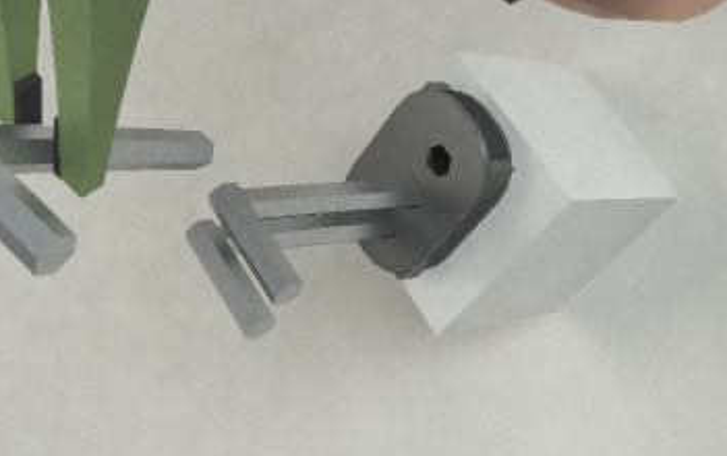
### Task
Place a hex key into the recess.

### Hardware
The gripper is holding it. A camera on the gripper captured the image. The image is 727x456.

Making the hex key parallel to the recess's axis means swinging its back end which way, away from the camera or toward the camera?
away
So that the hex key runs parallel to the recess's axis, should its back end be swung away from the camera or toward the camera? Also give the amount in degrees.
away, 21°
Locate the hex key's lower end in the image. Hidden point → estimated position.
(199, 150)
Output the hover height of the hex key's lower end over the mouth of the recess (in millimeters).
75.9 mm
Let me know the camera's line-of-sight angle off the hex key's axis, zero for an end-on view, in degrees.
31°
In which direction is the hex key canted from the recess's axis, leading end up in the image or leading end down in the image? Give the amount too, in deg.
down, 2°
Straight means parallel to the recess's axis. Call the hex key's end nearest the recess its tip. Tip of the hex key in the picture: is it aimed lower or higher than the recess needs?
lower
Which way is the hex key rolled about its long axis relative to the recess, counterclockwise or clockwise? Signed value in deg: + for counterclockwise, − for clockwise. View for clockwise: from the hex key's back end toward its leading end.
7
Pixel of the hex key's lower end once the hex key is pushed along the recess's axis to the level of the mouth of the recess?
(435, 143)
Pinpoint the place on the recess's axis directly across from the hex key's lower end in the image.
(202, 171)
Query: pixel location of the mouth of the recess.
(438, 161)
